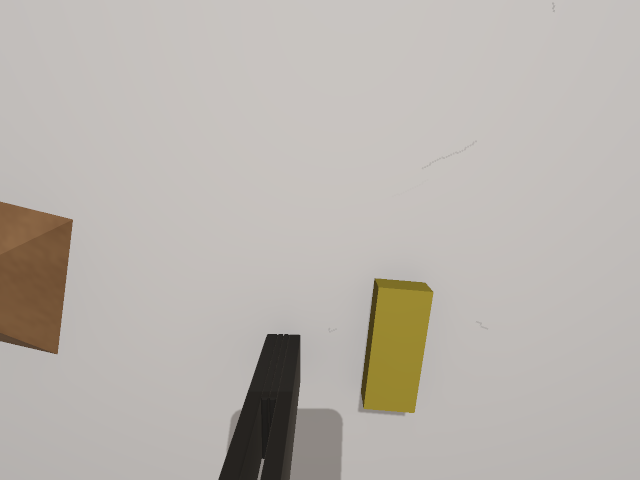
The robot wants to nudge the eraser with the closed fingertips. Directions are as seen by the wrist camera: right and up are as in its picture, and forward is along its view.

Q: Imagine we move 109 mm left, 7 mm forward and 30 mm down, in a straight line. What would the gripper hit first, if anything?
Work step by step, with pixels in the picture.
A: Path of the gripper's tip: [284, 357] to [26, 423]
Height above the table: 5 mm to 5 mm
Nothing is in the way.
Answer: Nothing

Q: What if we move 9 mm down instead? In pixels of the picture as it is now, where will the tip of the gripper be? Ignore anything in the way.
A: [284, 380]

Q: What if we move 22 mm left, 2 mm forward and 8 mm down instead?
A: [230, 374]
